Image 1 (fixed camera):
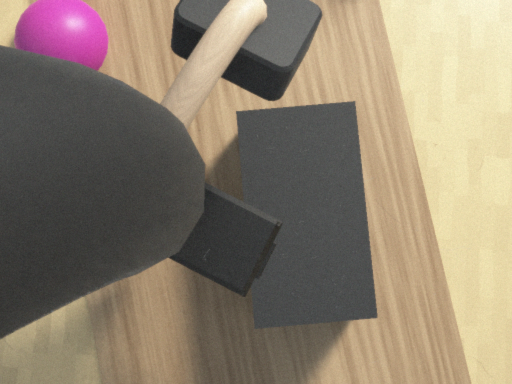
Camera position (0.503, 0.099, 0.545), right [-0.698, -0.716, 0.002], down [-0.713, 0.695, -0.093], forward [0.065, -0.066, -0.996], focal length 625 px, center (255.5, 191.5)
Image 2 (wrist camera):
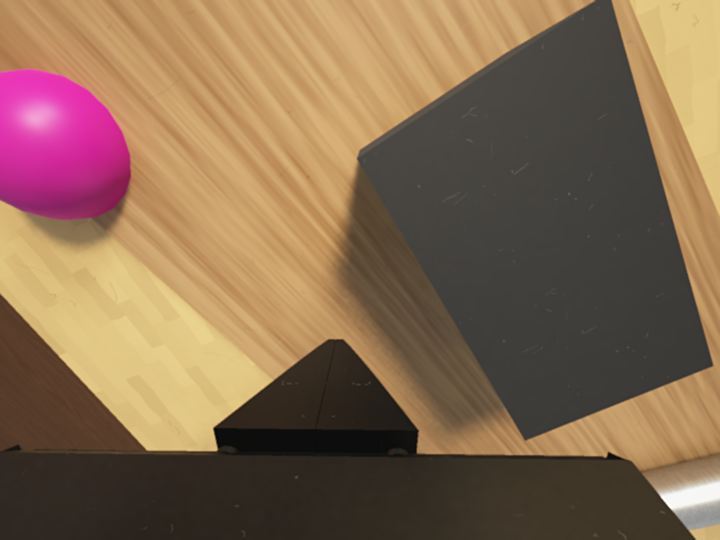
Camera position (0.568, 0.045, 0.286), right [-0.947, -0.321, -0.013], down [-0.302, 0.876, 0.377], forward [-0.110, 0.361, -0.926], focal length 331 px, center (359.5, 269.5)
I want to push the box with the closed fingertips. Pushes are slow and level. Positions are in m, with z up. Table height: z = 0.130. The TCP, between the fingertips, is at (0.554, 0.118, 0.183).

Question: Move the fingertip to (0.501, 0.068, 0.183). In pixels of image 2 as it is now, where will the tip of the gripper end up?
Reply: (529, 274)

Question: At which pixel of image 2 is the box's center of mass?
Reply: (515, 244)

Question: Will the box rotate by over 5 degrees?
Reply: No

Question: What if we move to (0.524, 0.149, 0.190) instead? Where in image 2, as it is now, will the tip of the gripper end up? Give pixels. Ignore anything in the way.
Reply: (384, 441)

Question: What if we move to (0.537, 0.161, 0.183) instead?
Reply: (344, 439)

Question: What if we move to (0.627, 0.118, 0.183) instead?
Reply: (134, 290)

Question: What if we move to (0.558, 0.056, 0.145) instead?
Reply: (378, 172)

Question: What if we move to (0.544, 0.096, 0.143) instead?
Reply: (376, 265)

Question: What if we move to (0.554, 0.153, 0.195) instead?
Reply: (306, 441)

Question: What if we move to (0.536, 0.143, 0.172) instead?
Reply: (360, 390)

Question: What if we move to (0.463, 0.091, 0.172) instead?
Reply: (572, 342)
